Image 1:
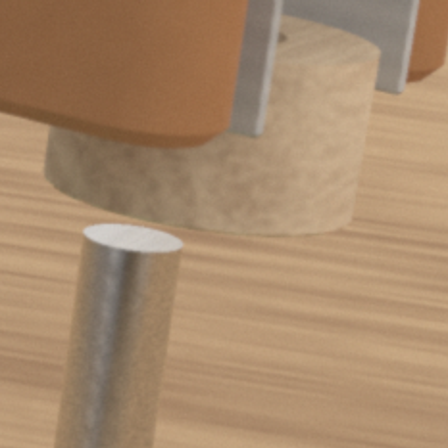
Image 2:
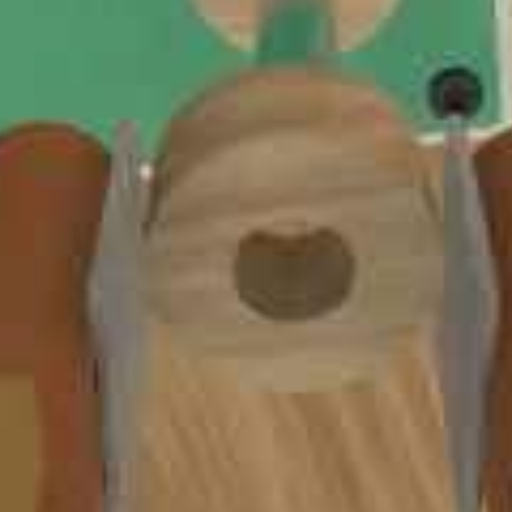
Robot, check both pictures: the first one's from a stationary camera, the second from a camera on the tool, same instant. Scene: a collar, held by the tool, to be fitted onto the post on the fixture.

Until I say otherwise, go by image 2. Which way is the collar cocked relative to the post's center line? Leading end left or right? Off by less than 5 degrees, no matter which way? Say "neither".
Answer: neither
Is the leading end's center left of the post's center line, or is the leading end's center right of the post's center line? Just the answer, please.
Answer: left
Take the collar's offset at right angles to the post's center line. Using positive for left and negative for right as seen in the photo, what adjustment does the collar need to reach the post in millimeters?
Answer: -1 mm
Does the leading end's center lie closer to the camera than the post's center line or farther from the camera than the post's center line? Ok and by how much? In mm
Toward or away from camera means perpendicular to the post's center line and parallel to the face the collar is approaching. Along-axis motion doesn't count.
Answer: 5 mm farther
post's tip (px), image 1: (133, 237)
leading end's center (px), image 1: (196, 196)
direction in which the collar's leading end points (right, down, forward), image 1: [-0.13, 0.95, 0.29]
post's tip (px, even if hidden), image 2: (297, 108)
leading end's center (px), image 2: (289, 187)
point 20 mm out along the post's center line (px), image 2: (297, 227)
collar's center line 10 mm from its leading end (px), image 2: (292, 248)
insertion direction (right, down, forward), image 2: [0.00, -0.54, 0.84]
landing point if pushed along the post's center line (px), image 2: (289, 161)
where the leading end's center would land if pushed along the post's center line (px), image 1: (188, 254)
